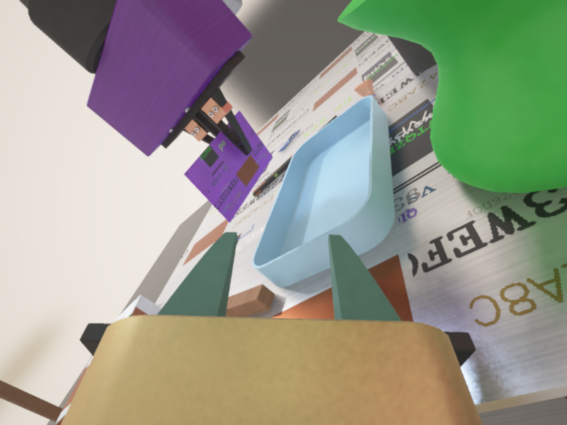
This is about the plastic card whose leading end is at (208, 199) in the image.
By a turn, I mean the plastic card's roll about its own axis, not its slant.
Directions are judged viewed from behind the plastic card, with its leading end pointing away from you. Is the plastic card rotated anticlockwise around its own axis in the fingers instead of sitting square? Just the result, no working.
Yes
